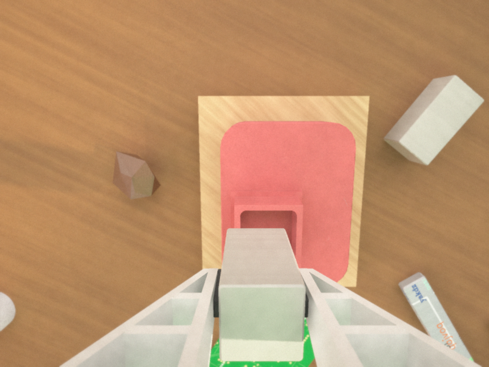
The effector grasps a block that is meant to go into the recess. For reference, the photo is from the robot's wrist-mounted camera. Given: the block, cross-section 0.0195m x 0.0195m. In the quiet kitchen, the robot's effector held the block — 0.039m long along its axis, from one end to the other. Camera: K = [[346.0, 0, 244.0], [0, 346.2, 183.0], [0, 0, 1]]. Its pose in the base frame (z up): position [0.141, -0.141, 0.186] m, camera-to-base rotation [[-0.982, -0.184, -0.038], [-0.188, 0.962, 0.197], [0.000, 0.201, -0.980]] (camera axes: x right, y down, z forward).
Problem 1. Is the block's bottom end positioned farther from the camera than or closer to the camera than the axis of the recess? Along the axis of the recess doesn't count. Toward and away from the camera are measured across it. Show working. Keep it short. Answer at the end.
Tip at x=256, y=255, recess at x=268, y=237
Gap along the axis ≈ 22.0 mm
Pushed straight in, it lands at x=254, y=233
Its miss has a component of 6.2 px closer to the camera
Scale that way ≈ 2.37 px/mm
Offset = 6.2 / 2.37 = 2.6 mm
Final answer: Closer

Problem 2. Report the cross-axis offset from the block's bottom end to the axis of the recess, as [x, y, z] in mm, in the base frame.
[-5.9, 0.8, 0.0]

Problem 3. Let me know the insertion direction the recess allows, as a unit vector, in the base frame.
[0.00, 0.00, -1.00]

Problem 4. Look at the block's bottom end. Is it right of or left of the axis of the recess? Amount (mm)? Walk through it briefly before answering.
Tip at x=256, y=255, recess at x=268, y=237
Gap along the axis ≈ 22.0 mm
Pushed straight in, it lands at x=254, y=233
Its miss has a component of 13.3 px left
Scale that way ≈ 2.49 px/mm
Offset = 13.3 / 2.49 = 5.3 mm
Final answer: Left, 5.3 mm

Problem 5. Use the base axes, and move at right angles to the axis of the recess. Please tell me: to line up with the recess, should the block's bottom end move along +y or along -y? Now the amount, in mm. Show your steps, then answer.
Move right ≈ 5.3 mm, along [-0.95, -0.32, 0.00]
Move farther from the camera ≈ 2.6 mm, along [-0.32, 0.95, 0.00]
y: 5.3 × -0.32 + 2.6 × 0.95 = 0.8 mm
Final answer: +y, 0.8 mm
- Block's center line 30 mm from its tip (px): x=260, y=303
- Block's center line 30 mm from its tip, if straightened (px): x=259, y=303
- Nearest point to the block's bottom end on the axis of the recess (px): x=272, y=260
